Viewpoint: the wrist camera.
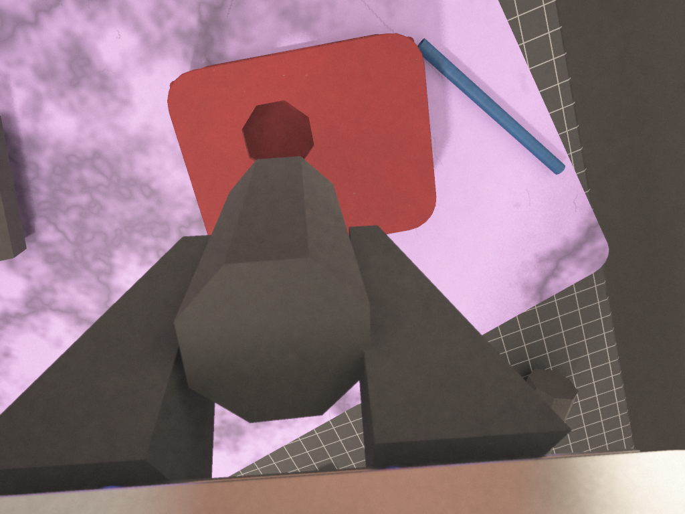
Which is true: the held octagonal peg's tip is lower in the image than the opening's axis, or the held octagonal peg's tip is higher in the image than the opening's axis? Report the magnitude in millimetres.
Lower, 4.2 mm

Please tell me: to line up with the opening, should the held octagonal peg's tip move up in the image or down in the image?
Up

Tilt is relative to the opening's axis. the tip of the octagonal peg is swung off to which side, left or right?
left
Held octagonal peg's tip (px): (283, 208)
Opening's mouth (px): (278, 137)
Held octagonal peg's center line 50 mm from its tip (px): (280, 284)
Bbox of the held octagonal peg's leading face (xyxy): [230, 156, 335, 255]
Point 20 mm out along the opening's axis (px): (275, 146)
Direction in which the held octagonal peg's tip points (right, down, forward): [-0.10, -0.40, 0.91]

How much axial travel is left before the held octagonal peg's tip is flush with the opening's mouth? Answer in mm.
Unclear from nearly end-on: roughly 77 to 101 mm. A look from the side would help.
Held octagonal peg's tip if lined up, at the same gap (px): (260, 195)
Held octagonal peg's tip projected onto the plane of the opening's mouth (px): (293, 146)
